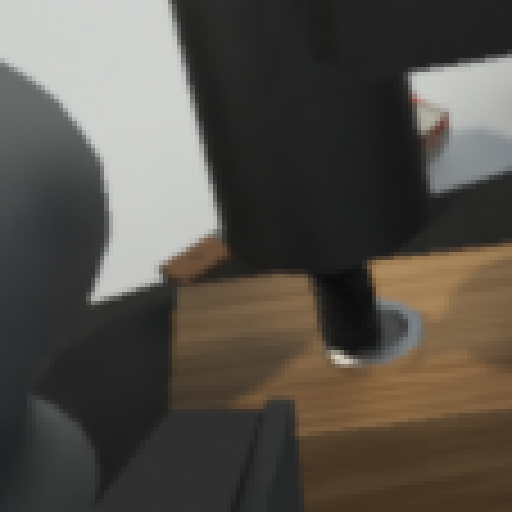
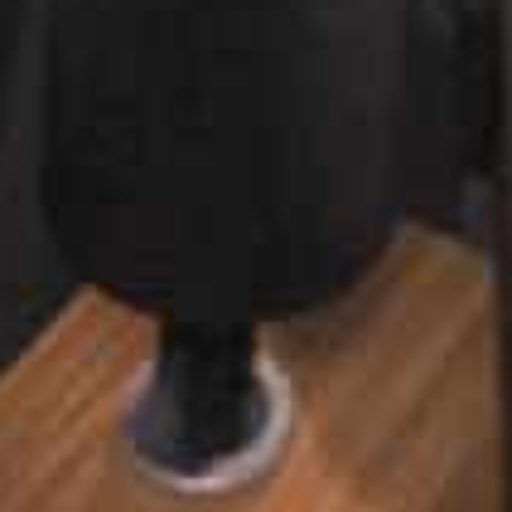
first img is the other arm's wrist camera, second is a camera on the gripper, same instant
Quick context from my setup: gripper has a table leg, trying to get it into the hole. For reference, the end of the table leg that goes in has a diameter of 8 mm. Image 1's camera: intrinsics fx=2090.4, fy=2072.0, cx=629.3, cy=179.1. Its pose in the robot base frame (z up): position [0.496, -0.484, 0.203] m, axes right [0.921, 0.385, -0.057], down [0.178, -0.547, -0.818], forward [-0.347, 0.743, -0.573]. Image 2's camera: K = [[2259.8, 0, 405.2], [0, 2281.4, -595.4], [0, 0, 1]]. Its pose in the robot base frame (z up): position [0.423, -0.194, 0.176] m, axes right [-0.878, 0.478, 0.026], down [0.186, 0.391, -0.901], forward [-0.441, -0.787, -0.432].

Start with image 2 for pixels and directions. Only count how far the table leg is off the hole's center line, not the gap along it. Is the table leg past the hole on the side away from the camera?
Yes
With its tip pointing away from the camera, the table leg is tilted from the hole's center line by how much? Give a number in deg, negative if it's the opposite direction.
0.6
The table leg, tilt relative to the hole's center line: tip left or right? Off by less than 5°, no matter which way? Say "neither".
neither
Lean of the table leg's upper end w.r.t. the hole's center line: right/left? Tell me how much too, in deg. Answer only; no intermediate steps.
right, 3.8°
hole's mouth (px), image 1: (371, 329)
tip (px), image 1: (353, 338)
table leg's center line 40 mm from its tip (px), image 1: (297, 69)
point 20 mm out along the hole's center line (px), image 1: (351, 205)
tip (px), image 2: (206, 371)
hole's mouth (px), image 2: (208, 407)
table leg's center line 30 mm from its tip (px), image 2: (229, 67)
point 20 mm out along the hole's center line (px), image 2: (205, 208)
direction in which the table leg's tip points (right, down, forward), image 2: [-0.09, 0.90, 0.43]
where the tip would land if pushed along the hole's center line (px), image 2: (206, 374)
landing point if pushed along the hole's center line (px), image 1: (353, 341)
